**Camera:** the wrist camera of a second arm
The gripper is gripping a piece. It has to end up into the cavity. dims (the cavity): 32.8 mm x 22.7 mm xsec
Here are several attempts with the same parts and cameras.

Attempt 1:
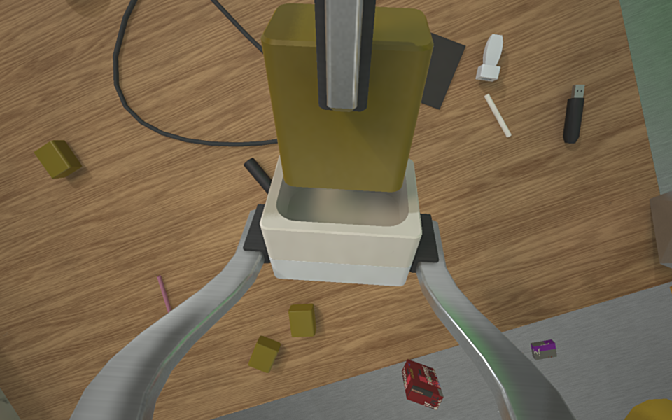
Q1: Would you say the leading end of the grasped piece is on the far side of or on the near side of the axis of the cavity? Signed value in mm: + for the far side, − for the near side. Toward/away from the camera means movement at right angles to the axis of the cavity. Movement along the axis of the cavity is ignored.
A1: 0.0
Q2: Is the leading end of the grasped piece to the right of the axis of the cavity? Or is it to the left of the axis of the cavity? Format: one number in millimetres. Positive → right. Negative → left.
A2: 0.0
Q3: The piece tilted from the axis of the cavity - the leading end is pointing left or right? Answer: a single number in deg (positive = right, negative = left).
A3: 0
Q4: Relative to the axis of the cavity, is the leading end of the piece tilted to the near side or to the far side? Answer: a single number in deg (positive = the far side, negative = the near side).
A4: 0
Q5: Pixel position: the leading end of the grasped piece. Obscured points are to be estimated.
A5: [344, 165]

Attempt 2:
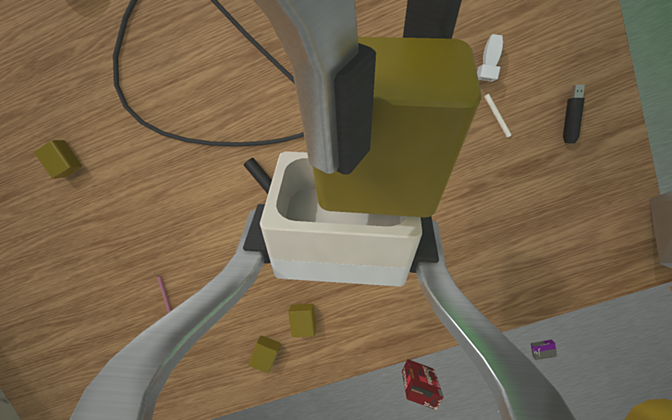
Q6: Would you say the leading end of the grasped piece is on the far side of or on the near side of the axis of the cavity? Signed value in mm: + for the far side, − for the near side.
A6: -2.9
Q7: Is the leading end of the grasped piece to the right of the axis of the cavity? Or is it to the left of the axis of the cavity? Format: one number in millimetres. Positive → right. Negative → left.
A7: 8.3
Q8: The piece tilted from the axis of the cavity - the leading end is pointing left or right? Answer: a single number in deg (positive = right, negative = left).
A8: 2
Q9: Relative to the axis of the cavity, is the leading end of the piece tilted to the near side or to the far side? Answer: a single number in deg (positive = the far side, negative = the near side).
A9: 9
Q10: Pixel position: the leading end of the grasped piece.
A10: [377, 185]

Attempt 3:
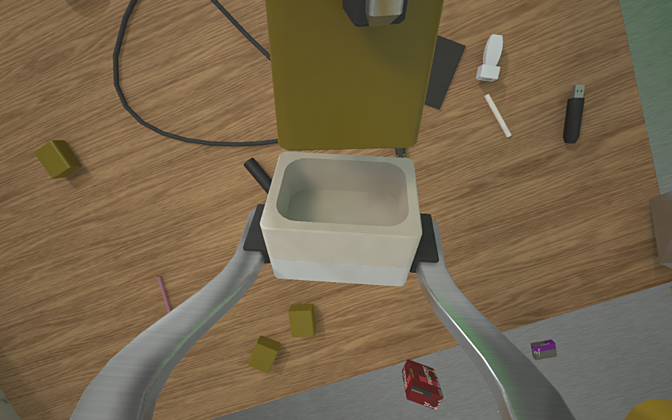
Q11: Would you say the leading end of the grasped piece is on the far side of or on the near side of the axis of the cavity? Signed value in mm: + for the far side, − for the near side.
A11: -2.5
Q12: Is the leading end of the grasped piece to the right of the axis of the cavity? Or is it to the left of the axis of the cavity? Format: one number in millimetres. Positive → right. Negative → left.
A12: 0.0
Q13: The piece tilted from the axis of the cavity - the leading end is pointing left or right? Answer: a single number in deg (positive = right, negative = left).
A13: -1
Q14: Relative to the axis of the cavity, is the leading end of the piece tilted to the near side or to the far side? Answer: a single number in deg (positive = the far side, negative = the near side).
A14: -12
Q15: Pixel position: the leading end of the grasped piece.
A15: [345, 131]

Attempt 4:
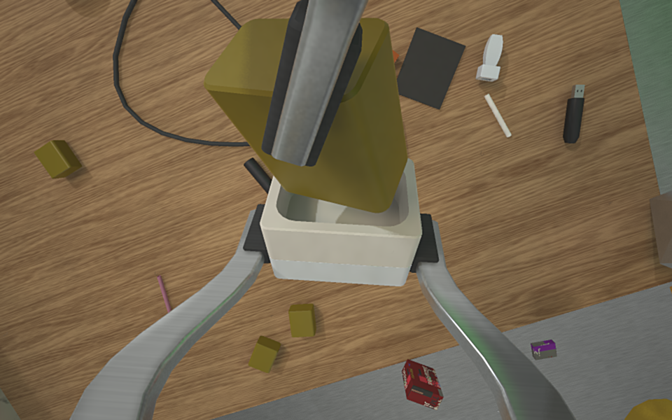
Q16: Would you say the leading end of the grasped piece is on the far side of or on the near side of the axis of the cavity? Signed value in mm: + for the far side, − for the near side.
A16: -3.3
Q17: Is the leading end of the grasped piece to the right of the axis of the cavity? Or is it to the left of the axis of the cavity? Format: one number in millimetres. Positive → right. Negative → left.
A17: -0.2
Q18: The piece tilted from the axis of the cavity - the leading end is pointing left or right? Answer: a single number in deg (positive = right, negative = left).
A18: 15
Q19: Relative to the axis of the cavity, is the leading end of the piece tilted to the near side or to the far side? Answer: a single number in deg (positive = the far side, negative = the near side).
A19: 12
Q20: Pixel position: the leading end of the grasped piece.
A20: [343, 172]

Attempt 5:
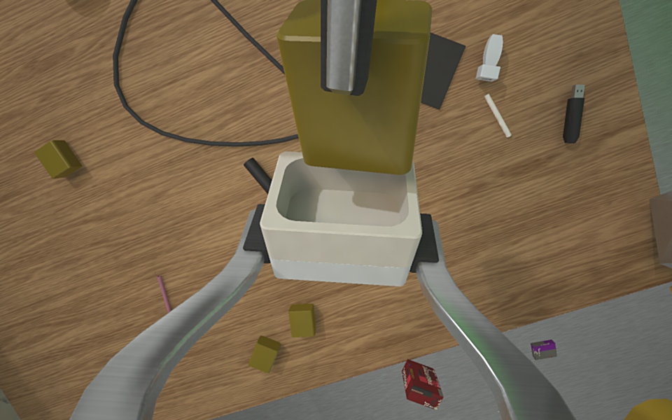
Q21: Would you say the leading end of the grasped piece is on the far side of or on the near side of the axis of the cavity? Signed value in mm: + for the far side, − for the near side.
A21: 8.2
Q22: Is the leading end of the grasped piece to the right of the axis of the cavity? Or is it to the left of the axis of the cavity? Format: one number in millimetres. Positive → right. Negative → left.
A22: 3.7
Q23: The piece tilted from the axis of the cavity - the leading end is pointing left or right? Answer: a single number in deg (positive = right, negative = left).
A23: 5
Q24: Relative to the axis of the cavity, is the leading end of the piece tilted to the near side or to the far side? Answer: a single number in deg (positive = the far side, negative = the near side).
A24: 3
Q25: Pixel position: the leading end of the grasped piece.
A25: [359, 148]

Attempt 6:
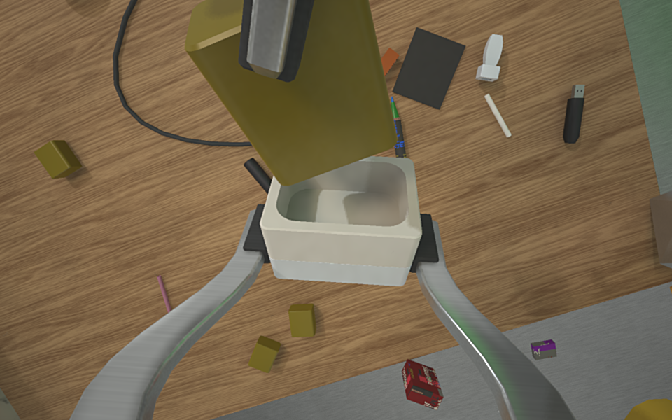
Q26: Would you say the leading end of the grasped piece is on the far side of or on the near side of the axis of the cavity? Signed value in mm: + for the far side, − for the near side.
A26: -0.1
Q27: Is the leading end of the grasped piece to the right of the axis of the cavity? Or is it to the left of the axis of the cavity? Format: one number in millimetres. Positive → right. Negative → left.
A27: -2.8
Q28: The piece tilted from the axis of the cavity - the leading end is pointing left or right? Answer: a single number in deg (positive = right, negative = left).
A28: 17
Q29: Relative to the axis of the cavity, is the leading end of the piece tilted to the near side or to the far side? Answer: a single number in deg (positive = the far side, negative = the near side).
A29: 5
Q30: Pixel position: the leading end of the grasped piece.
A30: [332, 143]

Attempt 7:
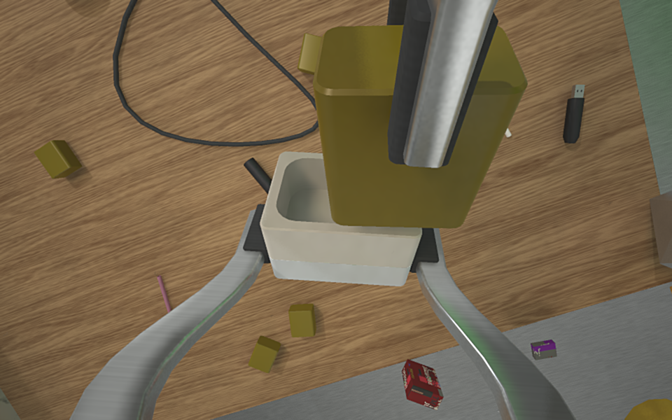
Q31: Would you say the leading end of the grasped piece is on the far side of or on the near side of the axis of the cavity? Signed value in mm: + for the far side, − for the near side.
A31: -9.3
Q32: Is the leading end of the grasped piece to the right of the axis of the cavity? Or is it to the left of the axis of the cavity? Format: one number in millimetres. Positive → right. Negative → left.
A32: 12.3
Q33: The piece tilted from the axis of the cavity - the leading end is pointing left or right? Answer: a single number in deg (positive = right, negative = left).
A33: 3
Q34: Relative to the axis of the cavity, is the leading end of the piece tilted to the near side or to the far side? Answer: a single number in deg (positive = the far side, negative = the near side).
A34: 6
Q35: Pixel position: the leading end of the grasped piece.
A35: [395, 195]

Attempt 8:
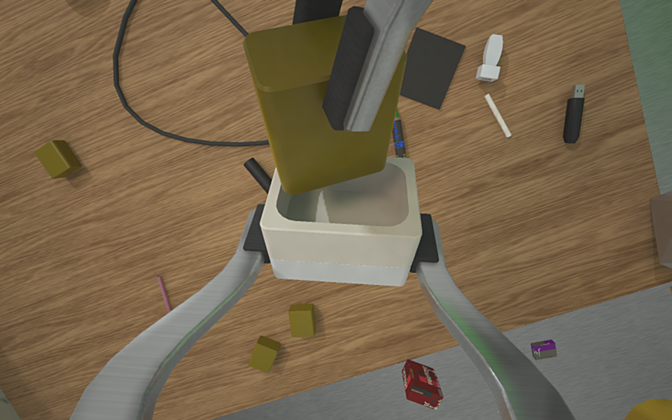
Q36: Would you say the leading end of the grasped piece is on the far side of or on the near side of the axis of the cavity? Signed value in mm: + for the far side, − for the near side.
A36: 6.6
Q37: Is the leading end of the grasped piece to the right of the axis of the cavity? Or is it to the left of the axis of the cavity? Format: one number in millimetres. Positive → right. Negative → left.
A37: -4.0
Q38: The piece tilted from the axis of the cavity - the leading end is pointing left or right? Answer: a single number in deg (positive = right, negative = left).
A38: 0
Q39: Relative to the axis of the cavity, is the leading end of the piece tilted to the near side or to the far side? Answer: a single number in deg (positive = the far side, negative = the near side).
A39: 10
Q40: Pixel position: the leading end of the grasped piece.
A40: [328, 159]
